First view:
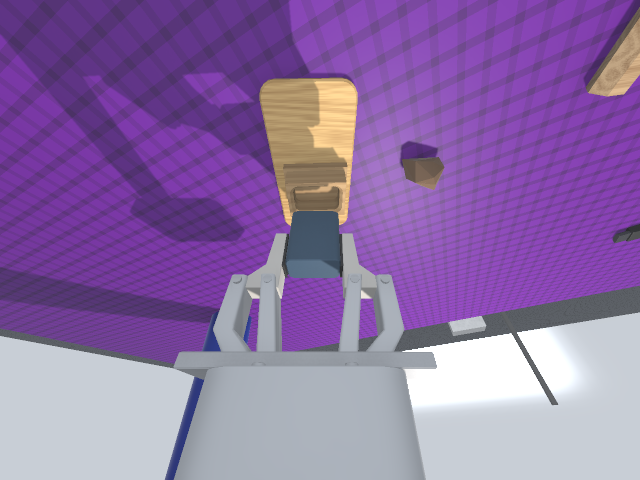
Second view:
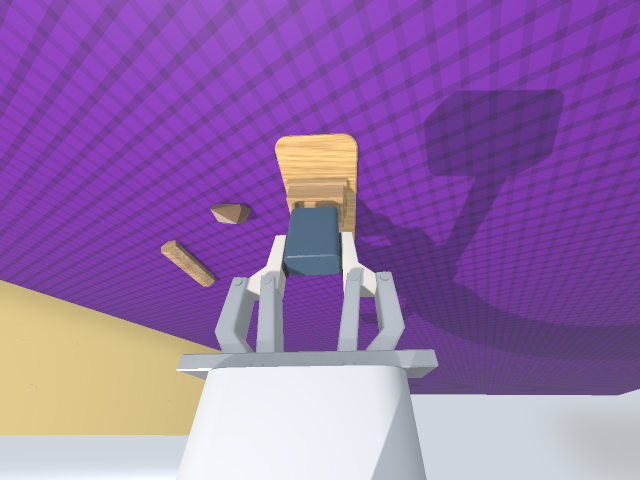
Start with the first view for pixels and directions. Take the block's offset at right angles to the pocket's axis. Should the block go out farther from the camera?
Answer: No
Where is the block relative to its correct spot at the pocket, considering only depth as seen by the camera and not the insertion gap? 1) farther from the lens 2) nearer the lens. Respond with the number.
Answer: 1
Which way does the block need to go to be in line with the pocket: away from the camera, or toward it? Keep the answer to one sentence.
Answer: It needs to go toward the camera.
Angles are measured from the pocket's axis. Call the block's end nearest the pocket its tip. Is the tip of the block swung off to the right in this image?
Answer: Yes.
